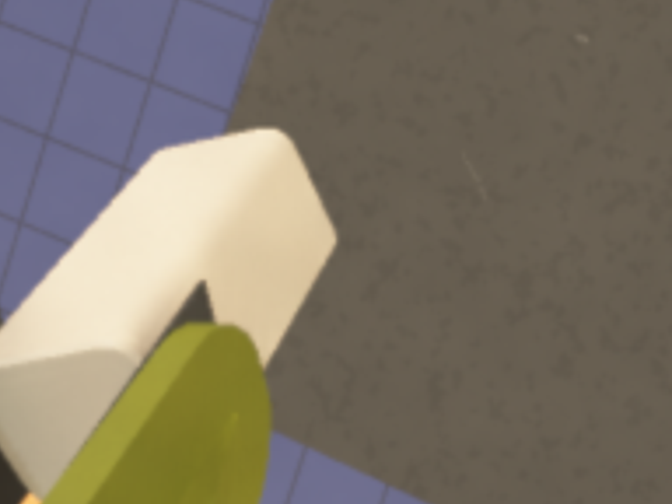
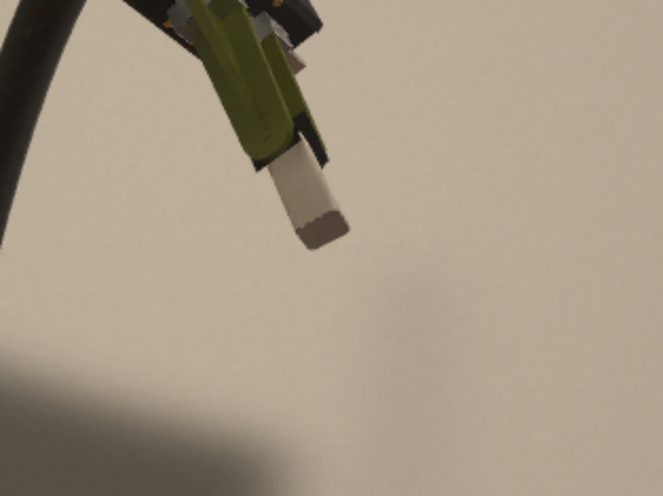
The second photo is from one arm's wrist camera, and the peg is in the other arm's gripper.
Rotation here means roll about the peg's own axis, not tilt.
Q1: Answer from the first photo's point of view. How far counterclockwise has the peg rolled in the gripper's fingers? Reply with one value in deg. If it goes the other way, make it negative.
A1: 12.9
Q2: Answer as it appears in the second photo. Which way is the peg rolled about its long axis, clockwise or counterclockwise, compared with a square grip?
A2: Clockwise
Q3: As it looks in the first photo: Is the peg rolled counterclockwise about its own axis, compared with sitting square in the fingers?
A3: Yes
